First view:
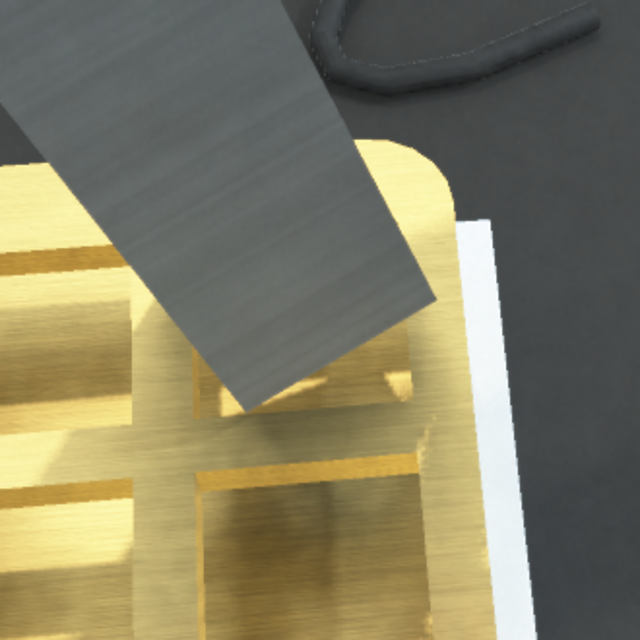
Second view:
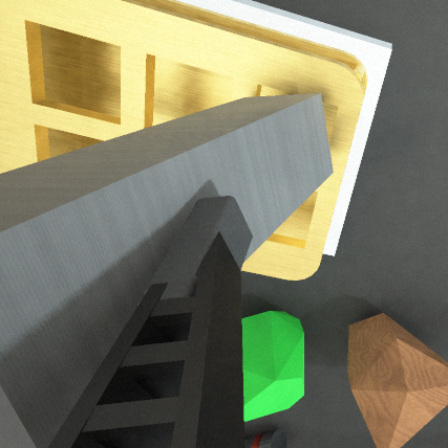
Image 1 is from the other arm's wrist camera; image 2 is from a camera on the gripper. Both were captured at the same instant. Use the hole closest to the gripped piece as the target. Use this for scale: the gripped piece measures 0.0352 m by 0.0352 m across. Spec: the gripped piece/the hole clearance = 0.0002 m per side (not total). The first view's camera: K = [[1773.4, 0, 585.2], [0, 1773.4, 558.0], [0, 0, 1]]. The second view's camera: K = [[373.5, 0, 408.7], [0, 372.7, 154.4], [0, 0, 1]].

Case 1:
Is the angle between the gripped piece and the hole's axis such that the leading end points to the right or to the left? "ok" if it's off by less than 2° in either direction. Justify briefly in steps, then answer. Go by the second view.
Leading end at (289, 135)
50 mm back along its center line: (213, 179)
If it were straight, that would be at (249, 191)
The difference has a component of 35.6 px to the left
At about 3.25 px/mm, that's 35.6 / 3.25 = 11.0 mm
Its rear end leans asin(11.0 / 50) = 13° that way, so its leading end points to the right
Final answer: Right

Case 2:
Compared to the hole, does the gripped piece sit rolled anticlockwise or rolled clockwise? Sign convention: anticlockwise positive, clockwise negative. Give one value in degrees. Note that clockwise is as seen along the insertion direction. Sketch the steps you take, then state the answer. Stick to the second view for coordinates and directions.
Across its leading end, its midline runs from (281, 95) to (296, 172)
Matched to the hole, that would run from (296, 97) to (282, 170)
So it's rolled about 22° anticlockwise
Final answer: 22

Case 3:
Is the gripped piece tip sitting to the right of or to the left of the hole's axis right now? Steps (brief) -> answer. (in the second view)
Leading end at (289, 135), hole at (291, 131)
Gap along the axis ≈ 8.3 mm
Pushed straight in, it lands at (294, 128)
Its miss has a component of 3.1 px to the right
Scale that way ≈ 2.21 px/mm
Offset = 3.1 / 2.21 = 1.4 mm
Final answer: Right

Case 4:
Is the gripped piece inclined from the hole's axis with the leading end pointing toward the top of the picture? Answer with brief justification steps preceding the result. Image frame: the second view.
Leading end at (289, 135)
50 mm back along its center line: (213, 179)
If it were straight, that would be at (249, 191)
The difference has a component of 10.1 px toward the top of the picture
At about 2.88 px/mm, that's 10.1 / 2.88 = 3.5 mm
Its rear end leans asin(3.5 / 50) = 4° that way, so its leading end points toward the bottom of the picture
Final answer: No

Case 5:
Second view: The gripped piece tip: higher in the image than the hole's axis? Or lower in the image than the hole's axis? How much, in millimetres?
Higher, 1.5 mm

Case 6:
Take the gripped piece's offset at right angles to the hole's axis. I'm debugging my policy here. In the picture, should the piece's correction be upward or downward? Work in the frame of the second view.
Downward
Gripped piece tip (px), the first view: (297, 279)
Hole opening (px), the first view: (298, 317)
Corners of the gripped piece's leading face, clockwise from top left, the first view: (164, 260), (346, 154), (437, 300), (246, 412)
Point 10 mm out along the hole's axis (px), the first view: (291, 283)
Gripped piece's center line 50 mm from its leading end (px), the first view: (171, 84)
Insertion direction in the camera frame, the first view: [-0.03, 0.43, 0.90]
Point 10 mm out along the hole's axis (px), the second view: (285, 139)
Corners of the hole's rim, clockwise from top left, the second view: (257, 84), (338, 106), (322, 174), (246, 156)
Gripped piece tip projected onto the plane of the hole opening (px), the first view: (303, 308)

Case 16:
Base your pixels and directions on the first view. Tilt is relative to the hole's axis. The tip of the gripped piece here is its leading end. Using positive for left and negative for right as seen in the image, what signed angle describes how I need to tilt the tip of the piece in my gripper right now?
13°

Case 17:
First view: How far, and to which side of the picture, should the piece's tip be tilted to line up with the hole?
13° to the left
